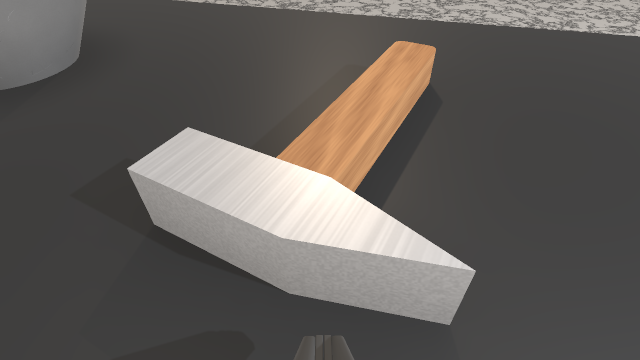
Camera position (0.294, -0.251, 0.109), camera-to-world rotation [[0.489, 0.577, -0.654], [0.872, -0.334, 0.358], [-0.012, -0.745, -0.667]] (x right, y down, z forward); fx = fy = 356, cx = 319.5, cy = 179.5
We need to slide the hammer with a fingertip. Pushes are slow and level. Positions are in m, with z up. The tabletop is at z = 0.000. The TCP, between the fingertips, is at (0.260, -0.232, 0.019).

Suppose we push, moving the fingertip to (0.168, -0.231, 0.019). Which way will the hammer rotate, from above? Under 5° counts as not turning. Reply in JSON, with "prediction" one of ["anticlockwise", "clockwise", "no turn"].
{"prediction": "clockwise"}

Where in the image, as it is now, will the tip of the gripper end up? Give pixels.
(216, 148)

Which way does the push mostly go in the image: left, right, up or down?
up

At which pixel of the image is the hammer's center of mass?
(276, 204)

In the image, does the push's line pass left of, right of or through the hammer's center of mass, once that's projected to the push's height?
Left of it
